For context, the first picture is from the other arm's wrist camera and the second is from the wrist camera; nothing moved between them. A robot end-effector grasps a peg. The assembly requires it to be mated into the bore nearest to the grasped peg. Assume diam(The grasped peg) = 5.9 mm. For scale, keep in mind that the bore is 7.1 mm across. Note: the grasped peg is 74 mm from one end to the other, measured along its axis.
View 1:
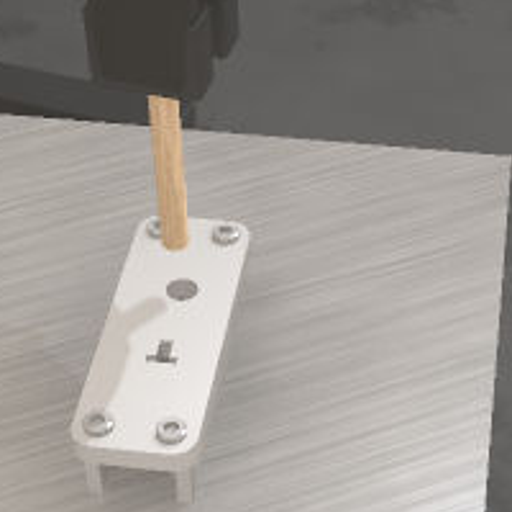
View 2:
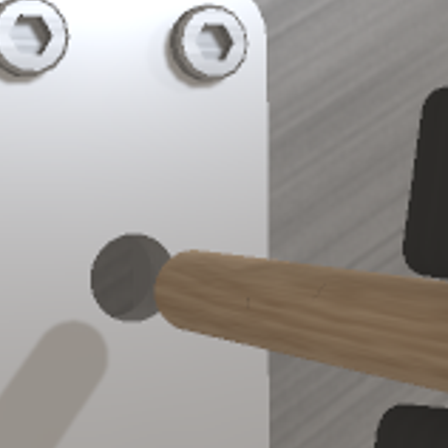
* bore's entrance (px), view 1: [182, 289]
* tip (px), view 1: [175, 241]
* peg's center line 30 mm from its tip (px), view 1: [165, 124]
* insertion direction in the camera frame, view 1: [0.00, 0.68, 0.73]
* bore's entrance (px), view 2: [133, 278]
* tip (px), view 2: [192, 290]
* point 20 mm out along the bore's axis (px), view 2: [236, 296]
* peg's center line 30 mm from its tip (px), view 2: [399, 327]
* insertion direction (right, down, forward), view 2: [-0.53, -0.02, 0.85]
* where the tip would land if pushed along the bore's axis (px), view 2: [127, 278]
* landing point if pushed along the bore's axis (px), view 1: [179, 289]
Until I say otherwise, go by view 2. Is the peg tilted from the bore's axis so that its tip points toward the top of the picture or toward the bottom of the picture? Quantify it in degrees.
0°
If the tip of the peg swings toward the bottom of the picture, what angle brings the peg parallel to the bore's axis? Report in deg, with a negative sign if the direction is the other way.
0
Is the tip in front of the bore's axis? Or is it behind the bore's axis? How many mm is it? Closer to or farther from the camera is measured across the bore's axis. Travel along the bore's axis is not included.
0 mm
